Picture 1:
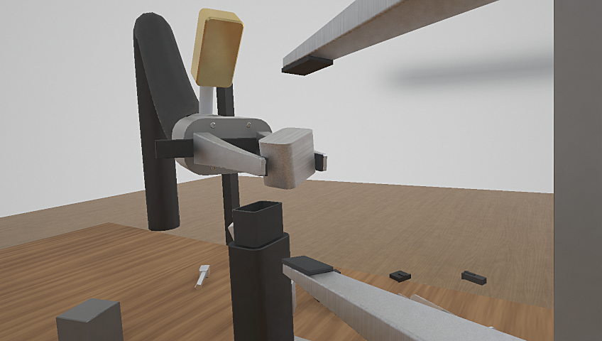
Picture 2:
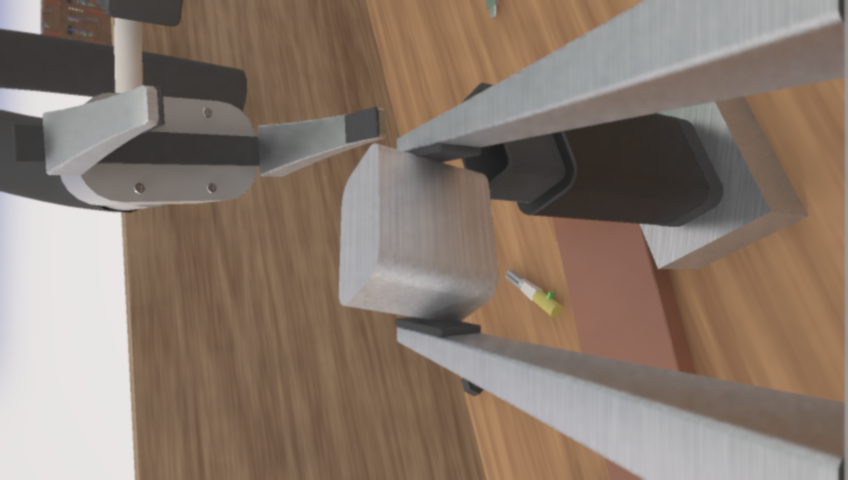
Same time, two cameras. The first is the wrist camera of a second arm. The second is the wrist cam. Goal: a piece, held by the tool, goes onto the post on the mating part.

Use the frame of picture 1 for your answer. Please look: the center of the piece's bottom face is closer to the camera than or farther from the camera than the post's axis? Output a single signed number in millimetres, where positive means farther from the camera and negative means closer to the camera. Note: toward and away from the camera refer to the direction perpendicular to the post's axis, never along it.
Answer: +24.6
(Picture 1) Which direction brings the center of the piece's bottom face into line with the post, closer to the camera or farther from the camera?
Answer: Closer
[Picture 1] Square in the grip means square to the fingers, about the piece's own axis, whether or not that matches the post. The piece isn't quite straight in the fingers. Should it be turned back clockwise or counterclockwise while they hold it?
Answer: It should be turned back clockwise, 28 degrees.
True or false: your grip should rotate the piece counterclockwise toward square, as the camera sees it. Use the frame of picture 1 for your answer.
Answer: False
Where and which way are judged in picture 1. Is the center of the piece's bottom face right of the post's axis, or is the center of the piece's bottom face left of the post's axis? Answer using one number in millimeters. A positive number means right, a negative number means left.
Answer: +21.7
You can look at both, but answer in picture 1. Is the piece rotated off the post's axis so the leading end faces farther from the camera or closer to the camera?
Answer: Farther
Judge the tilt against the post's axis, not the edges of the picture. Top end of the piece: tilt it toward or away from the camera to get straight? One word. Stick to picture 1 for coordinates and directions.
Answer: away
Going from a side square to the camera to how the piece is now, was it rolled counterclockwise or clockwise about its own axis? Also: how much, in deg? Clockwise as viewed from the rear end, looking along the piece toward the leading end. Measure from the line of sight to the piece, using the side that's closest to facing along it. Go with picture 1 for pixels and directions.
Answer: Clockwise, 34°
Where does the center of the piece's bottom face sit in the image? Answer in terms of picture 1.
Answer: (290, 177)
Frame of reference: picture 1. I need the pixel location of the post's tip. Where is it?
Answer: (257, 206)
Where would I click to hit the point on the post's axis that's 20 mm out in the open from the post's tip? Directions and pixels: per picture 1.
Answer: (256, 173)
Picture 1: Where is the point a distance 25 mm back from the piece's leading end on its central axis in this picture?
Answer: (287, 142)
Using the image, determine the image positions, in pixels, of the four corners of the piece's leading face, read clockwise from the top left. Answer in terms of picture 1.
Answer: (260, 185), (289, 166), (318, 170), (291, 190)
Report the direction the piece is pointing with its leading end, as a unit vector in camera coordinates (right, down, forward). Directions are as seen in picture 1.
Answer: [0.08, 0.93, 0.35]
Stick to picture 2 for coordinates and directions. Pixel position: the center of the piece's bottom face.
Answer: (468, 248)
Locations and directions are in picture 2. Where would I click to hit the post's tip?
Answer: (479, 140)
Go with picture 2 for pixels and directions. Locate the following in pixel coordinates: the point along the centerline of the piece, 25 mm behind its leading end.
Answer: (377, 227)
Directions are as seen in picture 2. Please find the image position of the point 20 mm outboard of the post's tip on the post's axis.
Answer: (421, 130)
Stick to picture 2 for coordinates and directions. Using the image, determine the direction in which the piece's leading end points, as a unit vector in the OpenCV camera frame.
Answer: [0.89, 0.20, 0.41]
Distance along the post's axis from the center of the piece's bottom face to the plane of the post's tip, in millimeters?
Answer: 12.9 mm
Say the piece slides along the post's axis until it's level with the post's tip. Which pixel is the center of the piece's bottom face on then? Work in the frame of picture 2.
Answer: (505, 249)
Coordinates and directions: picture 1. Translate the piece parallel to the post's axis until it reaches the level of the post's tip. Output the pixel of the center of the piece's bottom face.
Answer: (291, 196)
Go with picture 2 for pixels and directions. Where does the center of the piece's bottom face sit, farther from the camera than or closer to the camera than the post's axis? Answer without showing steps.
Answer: Closer
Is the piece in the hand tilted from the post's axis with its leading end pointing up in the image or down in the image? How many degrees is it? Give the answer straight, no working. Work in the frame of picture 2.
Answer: Down, 8°
